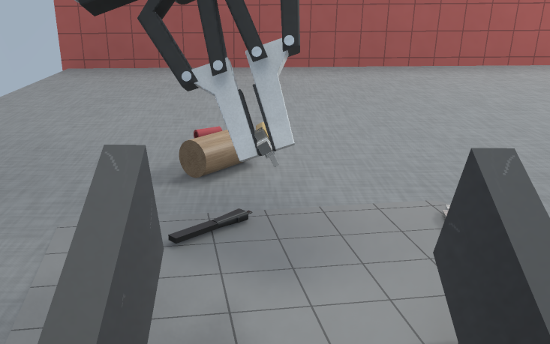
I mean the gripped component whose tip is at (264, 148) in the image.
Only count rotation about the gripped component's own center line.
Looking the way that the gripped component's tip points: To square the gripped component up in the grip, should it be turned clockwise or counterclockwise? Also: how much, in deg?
10° counterclockwise
